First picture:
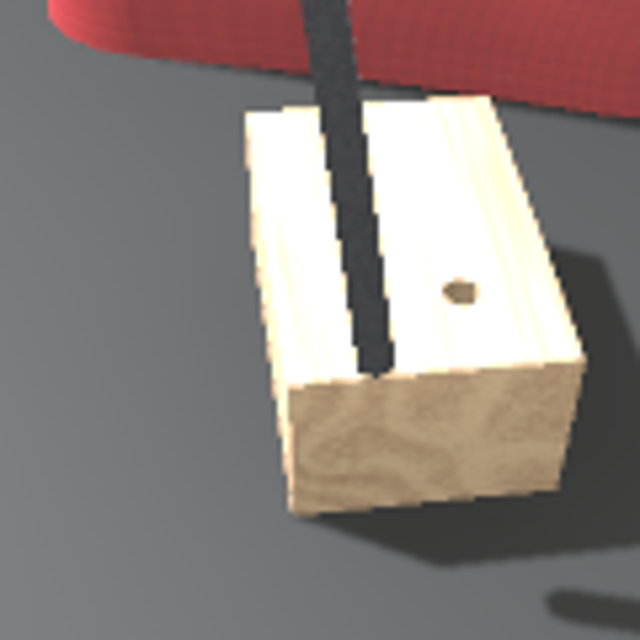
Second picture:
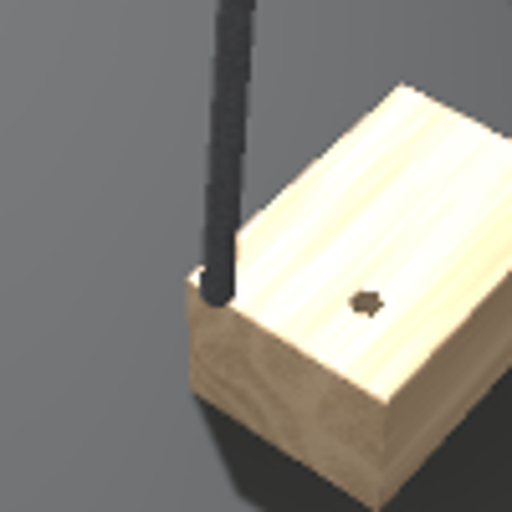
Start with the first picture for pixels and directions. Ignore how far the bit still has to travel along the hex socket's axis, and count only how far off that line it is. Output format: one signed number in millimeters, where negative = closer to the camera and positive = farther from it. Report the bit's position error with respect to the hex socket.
-20
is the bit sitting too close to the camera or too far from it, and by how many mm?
too close to the camera, 20 mm
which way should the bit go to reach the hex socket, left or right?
right
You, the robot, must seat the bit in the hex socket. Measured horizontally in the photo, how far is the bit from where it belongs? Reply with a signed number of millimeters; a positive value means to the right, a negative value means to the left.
-9 mm
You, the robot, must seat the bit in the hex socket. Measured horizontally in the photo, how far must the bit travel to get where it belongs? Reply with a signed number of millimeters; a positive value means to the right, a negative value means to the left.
+9 mm
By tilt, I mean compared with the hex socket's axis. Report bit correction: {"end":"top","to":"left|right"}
{"end":"top","to":"right"}
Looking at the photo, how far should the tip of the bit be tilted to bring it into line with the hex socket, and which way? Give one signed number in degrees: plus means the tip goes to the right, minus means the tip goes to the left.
-9°
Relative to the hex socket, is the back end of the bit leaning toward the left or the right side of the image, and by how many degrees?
Toward the left side, 9 degrees
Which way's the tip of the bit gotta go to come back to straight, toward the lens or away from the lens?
Away
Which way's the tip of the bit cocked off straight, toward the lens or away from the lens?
Toward
